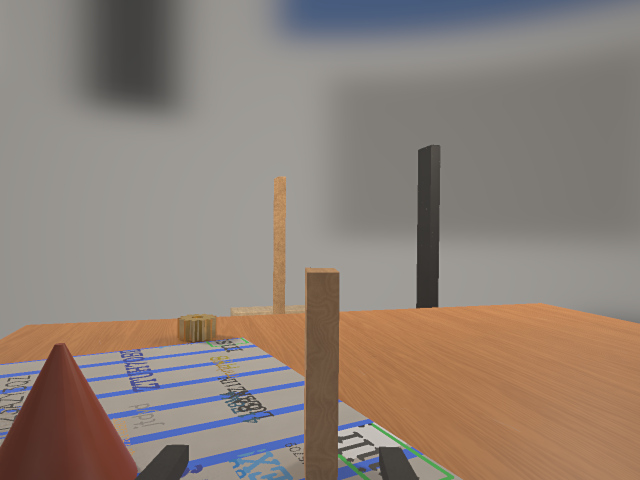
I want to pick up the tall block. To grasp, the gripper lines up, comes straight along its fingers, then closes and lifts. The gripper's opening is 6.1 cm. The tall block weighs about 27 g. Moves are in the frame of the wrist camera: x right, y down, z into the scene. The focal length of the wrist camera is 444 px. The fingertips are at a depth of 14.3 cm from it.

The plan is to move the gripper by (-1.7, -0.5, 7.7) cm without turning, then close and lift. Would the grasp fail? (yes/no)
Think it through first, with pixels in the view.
Open fingertips: (200, 368) and (323, 369)
Their height above the table: 5.5 cm
Way in: a finger hits the tall block at (323, 367).
Answer: yes

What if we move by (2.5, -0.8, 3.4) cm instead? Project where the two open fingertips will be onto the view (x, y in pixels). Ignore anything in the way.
(277, 390) and (431, 392)

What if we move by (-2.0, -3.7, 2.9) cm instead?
(160, 322) and (318, 324)

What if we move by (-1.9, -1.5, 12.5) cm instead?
(219, 327) and (320, 328)

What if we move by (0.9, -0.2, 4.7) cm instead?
(242, 394) and (385, 395)
